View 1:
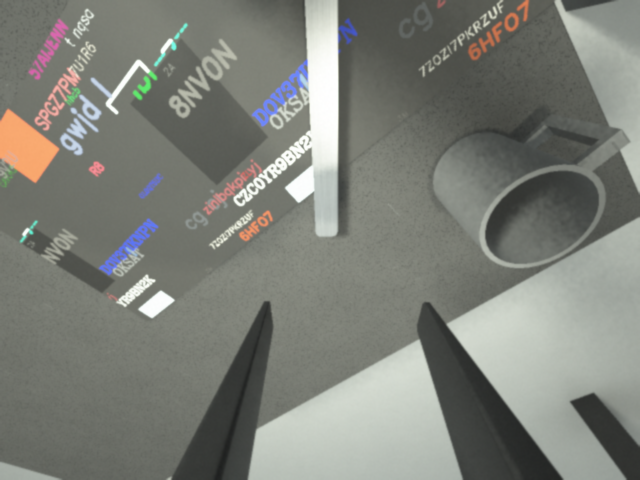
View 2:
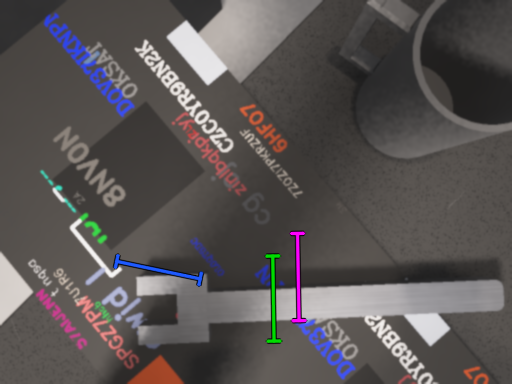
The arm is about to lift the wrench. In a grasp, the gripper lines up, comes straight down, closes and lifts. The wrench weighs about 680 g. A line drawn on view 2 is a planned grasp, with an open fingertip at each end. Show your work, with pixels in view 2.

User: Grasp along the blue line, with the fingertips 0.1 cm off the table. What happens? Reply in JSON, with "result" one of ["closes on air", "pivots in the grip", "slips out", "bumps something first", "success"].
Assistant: Open fingertips: (116, 261) and (200, 278)
Way in: a finger hits the wrench at (195, 291).
Answer: {"result": "bumps something first"}
